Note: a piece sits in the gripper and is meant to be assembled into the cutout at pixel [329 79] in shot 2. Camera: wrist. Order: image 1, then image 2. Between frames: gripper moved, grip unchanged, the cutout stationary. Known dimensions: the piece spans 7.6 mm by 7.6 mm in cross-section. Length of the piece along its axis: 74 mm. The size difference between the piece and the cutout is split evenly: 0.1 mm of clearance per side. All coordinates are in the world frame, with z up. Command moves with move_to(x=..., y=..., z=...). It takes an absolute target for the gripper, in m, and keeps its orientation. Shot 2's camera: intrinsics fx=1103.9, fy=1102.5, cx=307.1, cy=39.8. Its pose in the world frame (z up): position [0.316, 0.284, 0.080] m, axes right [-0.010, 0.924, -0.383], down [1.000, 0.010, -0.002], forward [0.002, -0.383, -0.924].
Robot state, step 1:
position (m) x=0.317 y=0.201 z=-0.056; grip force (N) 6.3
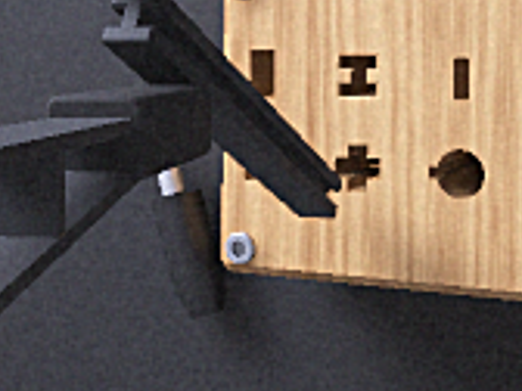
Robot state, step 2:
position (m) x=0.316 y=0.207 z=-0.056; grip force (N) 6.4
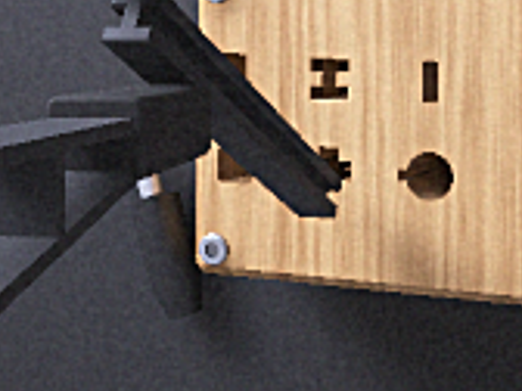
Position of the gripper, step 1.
x=0.317 y=0.201 z=-0.056
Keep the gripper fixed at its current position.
move_to(x=0.316, y=0.207, z=-0.056)
